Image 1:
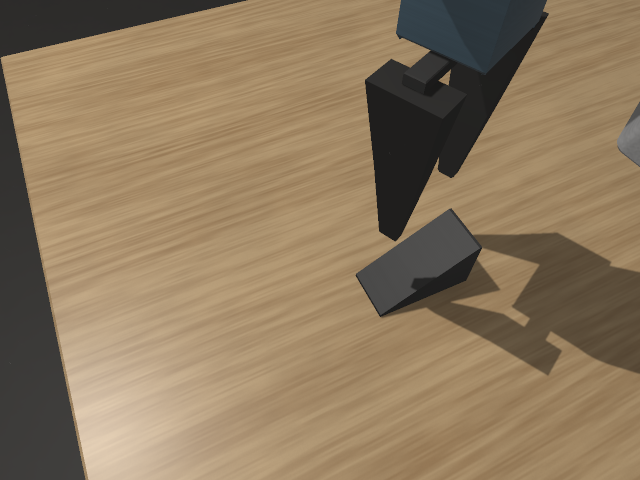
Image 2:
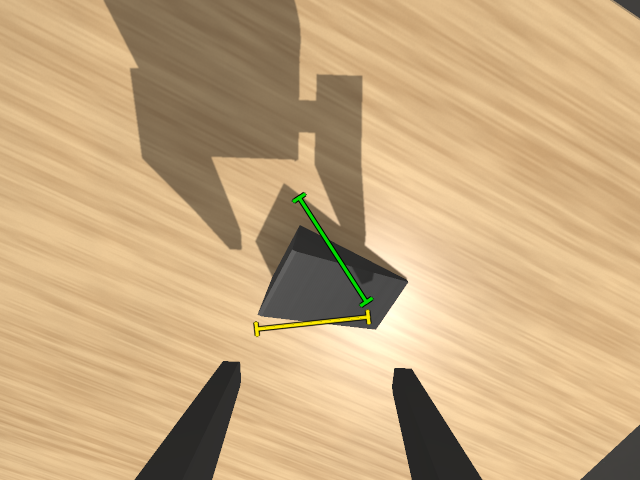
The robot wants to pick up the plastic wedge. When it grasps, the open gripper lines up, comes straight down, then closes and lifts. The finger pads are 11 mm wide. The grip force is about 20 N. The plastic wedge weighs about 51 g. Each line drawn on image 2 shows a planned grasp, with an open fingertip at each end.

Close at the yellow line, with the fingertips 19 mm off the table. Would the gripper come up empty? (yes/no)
yes
